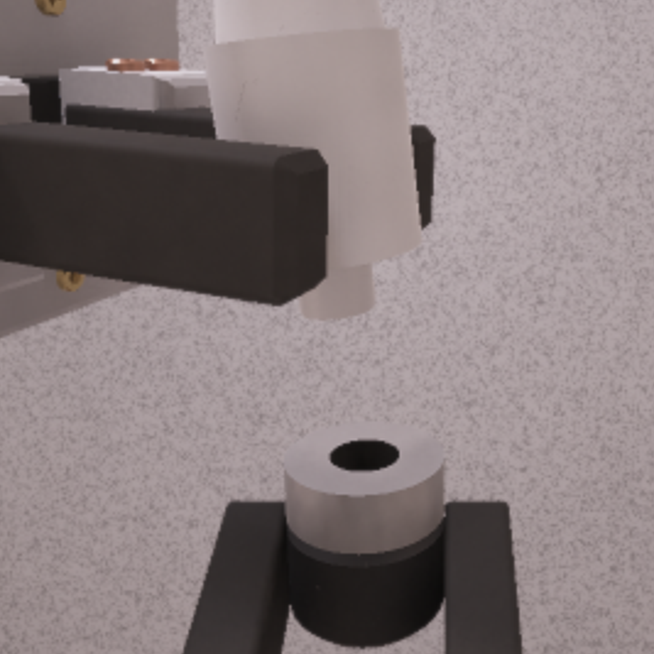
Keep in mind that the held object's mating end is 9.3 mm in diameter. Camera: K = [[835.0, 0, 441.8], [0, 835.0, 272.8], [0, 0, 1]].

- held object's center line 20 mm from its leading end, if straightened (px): (333, 141)
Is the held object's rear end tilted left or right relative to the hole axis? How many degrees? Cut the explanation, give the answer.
6° left
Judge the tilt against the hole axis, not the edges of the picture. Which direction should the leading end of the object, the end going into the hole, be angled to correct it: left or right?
left
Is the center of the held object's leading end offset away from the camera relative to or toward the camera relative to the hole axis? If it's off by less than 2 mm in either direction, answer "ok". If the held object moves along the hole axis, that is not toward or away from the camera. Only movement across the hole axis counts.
toward
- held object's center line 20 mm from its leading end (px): (316, 142)
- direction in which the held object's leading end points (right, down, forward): [0.10, 0.97, 0.24]
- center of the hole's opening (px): (364, 455)
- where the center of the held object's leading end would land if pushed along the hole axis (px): (344, 490)
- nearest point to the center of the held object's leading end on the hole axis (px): (360, 287)
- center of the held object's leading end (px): (338, 309)
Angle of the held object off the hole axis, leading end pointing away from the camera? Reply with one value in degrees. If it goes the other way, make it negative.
-1
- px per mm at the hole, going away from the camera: 3.3
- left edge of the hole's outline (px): (329, 456)
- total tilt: 6°
